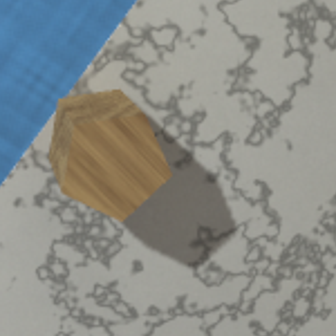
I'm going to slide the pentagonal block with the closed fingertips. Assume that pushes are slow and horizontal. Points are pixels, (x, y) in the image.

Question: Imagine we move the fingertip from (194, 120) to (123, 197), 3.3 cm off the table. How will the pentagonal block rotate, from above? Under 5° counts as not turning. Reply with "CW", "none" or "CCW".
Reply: CW
